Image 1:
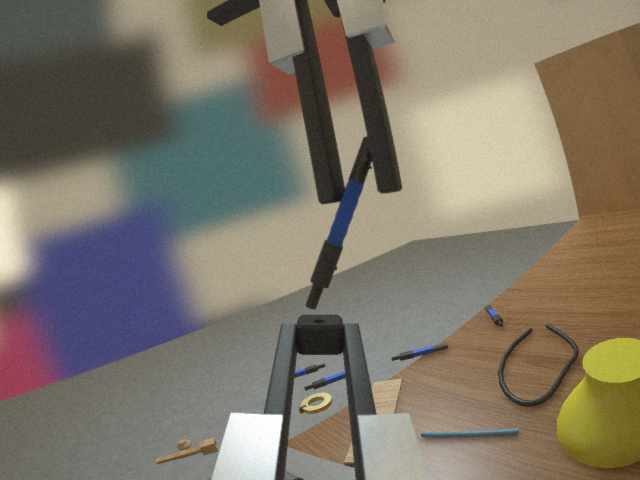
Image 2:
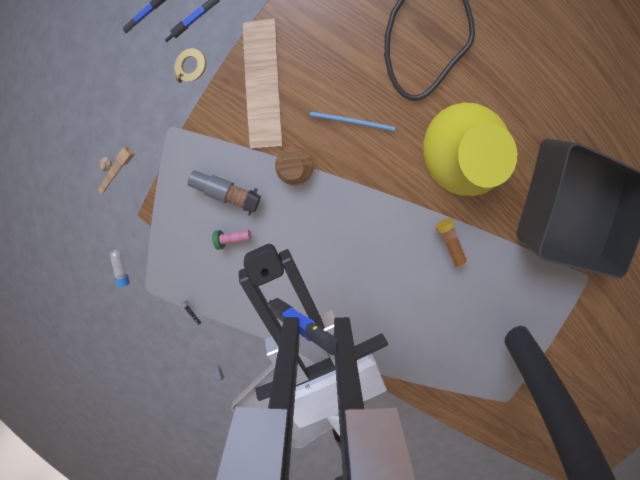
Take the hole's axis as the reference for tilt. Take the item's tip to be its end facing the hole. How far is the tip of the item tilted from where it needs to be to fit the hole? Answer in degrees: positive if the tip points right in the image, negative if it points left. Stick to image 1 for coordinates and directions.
-19.7°
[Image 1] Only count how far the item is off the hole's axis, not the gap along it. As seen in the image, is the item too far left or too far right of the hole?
Too far left
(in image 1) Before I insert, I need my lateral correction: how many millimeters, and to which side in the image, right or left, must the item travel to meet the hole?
4 mm, right
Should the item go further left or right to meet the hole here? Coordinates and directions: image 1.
right
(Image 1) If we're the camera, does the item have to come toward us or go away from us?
away from us
